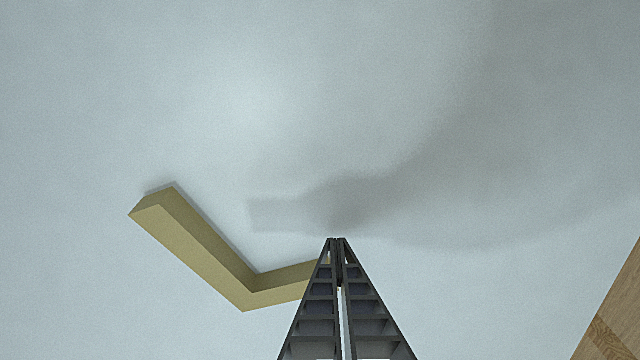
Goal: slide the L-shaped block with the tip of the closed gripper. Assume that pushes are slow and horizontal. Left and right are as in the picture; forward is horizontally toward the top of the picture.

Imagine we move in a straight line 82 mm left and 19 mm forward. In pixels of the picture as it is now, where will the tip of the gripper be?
[165, 217]

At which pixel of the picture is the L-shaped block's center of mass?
[243, 267]

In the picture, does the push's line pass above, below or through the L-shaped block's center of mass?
Above it

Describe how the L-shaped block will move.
It slides, and turns counterclockwise by about 15° (seen from above).

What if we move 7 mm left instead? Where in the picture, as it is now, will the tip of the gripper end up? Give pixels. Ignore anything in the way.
[323, 242]

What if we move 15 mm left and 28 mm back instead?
[307, 274]

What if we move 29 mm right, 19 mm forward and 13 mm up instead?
[405, 236]
